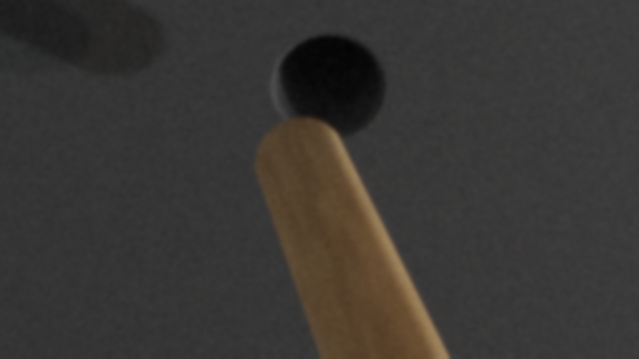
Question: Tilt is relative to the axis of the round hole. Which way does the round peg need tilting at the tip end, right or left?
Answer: Right
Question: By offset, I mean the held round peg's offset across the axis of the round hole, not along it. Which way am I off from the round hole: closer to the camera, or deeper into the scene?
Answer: Deeper into the scene.
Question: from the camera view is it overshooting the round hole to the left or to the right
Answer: to the left
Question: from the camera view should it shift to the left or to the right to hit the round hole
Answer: to the right
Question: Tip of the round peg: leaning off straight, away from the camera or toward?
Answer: Away
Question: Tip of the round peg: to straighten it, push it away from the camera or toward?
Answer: Toward
